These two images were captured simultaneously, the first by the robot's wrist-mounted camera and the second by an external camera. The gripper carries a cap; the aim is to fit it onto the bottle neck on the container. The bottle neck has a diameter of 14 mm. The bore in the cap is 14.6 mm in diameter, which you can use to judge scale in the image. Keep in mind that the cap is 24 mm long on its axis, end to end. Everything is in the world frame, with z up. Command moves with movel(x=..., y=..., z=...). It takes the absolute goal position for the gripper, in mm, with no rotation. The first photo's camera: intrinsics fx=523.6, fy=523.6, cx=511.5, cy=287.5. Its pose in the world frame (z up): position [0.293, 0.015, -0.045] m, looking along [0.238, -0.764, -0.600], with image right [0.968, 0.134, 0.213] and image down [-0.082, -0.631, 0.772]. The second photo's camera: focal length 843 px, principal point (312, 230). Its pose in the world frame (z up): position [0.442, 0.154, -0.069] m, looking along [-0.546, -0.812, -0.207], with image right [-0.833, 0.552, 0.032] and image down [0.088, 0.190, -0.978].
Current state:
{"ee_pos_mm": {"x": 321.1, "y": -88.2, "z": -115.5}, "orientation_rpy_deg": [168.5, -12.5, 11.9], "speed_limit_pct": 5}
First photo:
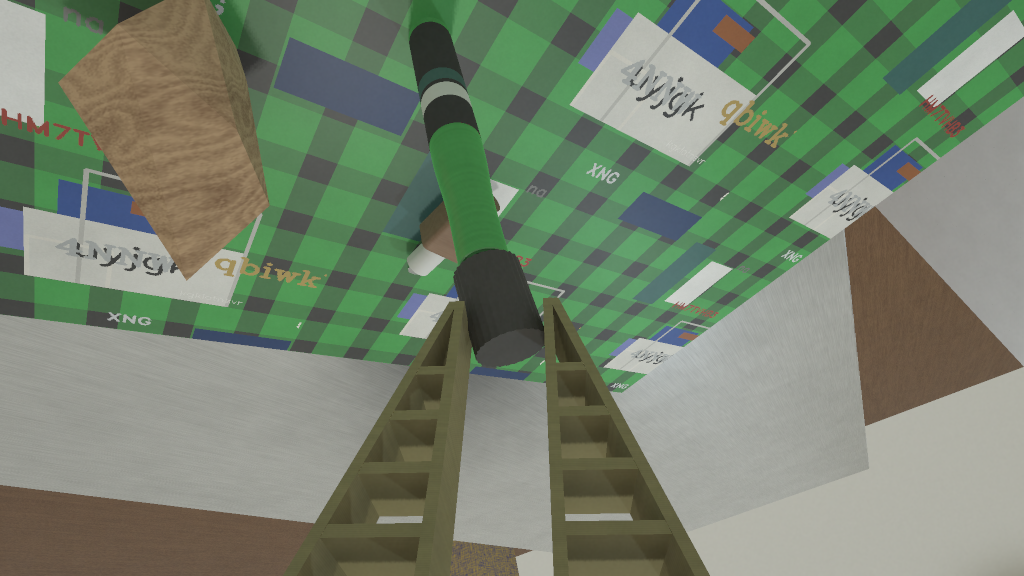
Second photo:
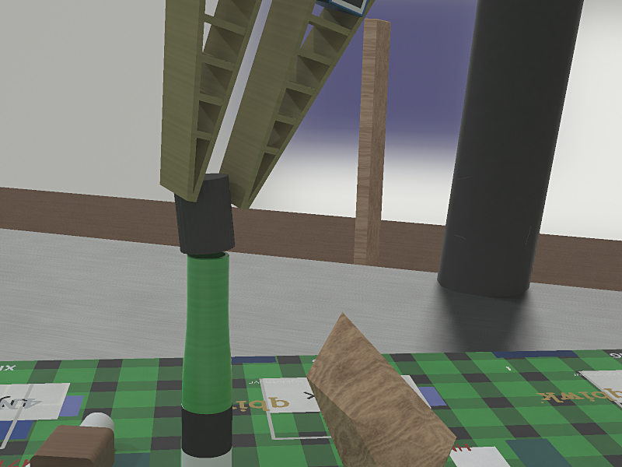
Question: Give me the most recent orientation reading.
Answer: [168.5, -12.5, 11.9]
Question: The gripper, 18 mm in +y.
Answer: movel(x=321.1, y=-70.2, z=-115.5)
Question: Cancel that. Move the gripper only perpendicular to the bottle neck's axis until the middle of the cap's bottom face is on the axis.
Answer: movel(x=321.0, y=-88.2, z=-115.5)
